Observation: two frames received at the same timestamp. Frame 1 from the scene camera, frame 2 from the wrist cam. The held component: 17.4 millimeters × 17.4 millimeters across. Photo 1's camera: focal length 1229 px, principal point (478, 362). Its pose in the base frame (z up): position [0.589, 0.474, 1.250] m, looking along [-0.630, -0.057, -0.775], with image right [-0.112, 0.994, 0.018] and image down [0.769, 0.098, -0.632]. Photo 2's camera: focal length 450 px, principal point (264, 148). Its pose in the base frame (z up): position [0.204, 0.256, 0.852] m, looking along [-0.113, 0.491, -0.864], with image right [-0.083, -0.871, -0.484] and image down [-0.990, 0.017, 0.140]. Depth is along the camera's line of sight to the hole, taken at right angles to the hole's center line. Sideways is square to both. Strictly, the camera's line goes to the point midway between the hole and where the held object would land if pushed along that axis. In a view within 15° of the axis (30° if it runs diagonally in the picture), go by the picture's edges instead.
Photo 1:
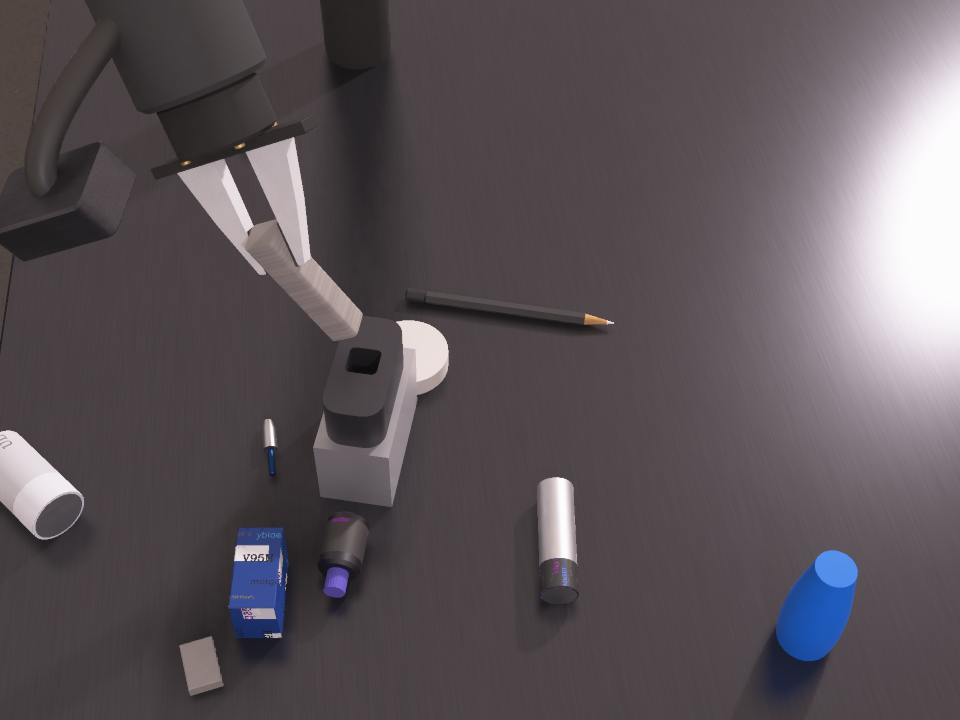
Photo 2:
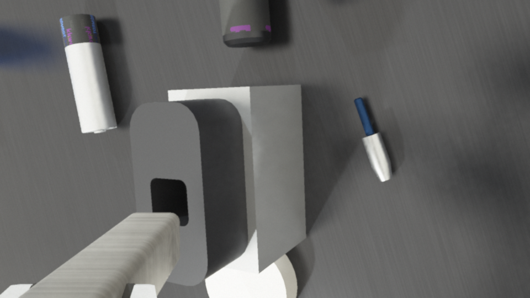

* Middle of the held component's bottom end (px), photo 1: (347, 326)
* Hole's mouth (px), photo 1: (363, 360)
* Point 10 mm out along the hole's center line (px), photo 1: (362, 349)
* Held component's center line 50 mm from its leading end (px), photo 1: (294, 269)
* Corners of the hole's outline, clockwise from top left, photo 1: (351, 346), (382, 350), (375, 375), (343, 371)
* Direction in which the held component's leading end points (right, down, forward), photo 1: [0.47, 0.57, 0.67]
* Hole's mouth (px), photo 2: (169, 201)
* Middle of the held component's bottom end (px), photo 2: (153, 238)
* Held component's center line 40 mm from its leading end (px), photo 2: (113, 282)
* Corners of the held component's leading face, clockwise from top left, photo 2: (127, 212), (179, 212), (180, 263), (128, 263)
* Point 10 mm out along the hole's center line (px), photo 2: (150, 208)
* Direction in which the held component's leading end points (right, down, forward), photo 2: [0.00, -0.07, 1.00]
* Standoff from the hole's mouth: 19.2 mm
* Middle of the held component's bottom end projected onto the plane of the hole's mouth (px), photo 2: (190, 222)
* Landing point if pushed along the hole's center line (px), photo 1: (349, 349)
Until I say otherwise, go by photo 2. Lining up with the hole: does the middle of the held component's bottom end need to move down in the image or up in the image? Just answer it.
Up
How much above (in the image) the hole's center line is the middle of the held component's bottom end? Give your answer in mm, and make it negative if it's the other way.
-10.0
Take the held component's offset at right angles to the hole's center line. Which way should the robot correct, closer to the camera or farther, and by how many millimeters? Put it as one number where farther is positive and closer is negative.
+6.1 mm
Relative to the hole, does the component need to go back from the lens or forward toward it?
Back from the lens, 6.1 mm.
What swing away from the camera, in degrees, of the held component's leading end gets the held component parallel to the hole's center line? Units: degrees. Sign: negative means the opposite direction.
-29
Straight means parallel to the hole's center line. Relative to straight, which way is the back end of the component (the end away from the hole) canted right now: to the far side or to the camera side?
Camera side
